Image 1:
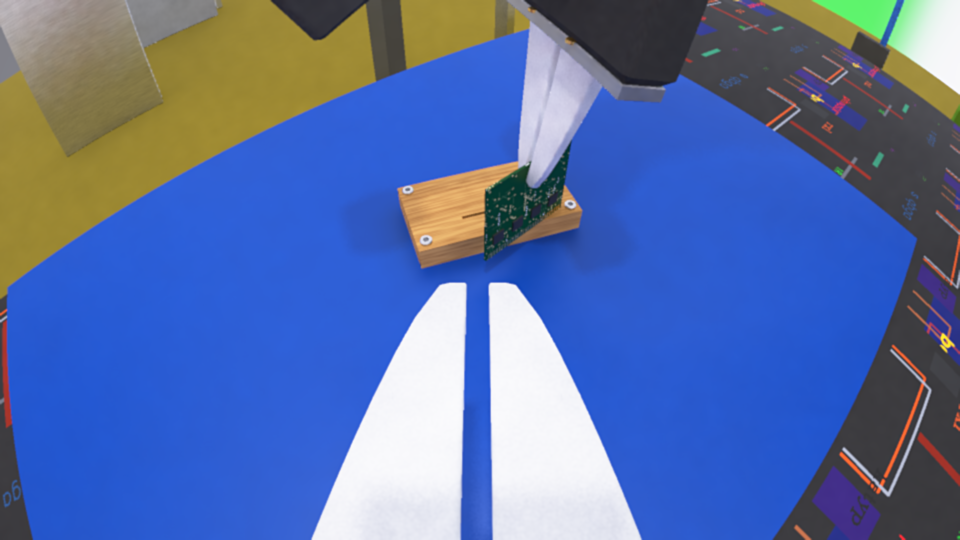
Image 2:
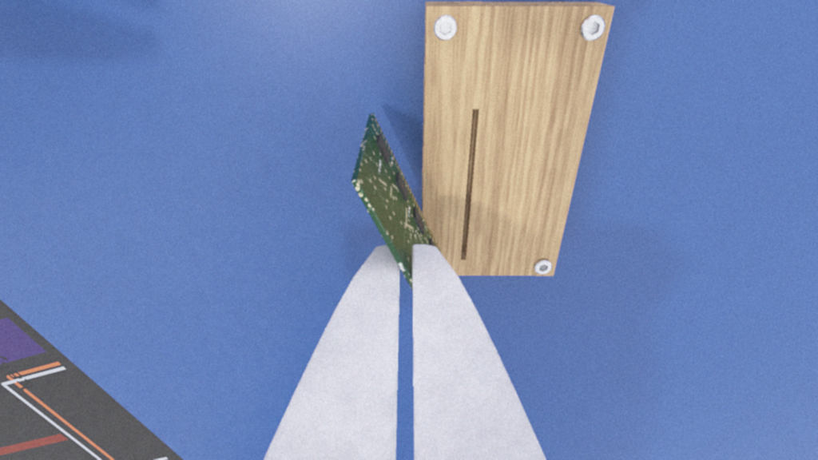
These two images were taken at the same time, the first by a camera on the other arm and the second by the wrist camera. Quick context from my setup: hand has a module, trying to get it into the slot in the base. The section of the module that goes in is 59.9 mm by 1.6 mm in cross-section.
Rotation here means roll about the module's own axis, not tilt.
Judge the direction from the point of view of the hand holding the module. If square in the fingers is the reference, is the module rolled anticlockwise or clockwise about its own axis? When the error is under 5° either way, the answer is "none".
Anticlockwise
